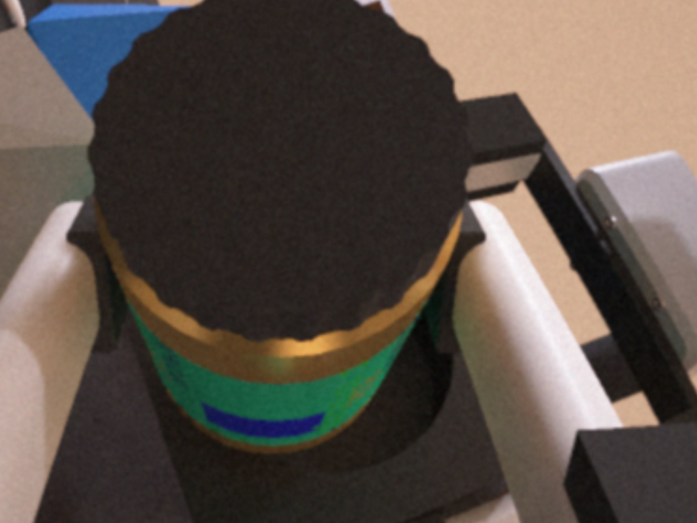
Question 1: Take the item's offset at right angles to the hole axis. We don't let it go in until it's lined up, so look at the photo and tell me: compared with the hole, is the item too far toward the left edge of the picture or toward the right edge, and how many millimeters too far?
Toward the left edge, 16.0 mm
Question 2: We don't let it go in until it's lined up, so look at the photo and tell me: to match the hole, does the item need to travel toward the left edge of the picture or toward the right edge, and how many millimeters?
Toward the right edge, 16.0 mm
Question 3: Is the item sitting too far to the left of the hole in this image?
Yes
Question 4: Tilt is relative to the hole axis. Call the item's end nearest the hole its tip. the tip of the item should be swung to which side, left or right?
right
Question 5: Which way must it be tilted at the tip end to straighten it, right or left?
right
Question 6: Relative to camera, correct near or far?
Far
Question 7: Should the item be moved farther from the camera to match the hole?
Yes
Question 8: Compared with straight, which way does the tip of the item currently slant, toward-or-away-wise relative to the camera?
Away from the camera
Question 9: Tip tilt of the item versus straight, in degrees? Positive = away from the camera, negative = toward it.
+6°
